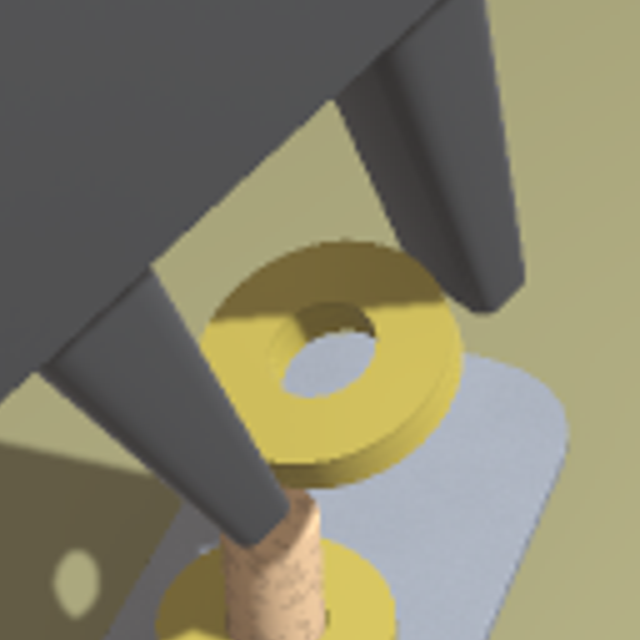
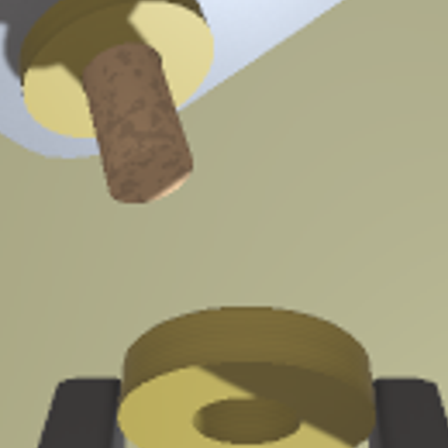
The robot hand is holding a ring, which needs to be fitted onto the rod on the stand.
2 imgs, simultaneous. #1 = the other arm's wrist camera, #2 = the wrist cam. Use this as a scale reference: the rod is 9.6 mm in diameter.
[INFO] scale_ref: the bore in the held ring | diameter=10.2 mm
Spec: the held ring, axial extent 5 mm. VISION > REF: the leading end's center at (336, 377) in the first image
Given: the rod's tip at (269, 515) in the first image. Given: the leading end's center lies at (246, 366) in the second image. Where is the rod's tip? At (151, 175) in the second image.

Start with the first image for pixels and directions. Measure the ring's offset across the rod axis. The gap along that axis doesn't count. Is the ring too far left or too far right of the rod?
right
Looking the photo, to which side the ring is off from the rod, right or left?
Right
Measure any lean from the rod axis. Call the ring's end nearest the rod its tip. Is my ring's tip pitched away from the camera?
Yes.
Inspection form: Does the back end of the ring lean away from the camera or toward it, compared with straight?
The back end leans 12° toward the camera.
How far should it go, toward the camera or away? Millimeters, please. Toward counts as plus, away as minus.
-1.9 mm
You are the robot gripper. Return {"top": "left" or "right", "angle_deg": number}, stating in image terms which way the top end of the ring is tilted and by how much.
{"top": "left", "angle_deg": 16}
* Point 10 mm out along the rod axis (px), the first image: (264, 439)
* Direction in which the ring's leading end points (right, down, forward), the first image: [0.25, 0.58, 0.78]
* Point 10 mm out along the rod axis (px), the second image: (176, 262)
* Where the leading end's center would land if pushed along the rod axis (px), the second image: (190, 192)
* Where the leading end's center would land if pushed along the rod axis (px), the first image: (342, 525)
